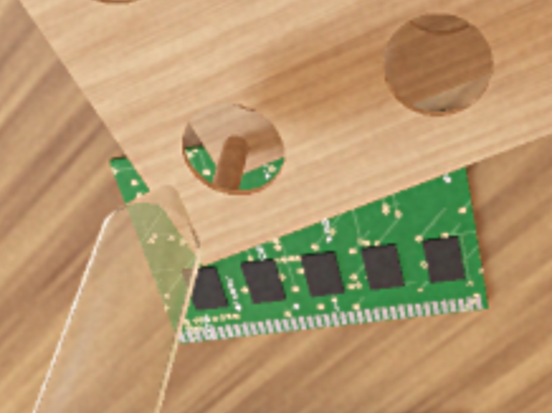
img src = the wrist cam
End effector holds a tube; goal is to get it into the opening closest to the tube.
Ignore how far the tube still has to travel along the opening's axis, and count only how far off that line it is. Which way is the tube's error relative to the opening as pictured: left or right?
Left

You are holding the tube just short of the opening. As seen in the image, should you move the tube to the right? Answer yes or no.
Yes

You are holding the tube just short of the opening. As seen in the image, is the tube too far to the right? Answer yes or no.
No

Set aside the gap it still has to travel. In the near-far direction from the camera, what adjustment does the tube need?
Move it farther from the camera.

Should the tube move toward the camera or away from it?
away

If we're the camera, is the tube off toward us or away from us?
toward us
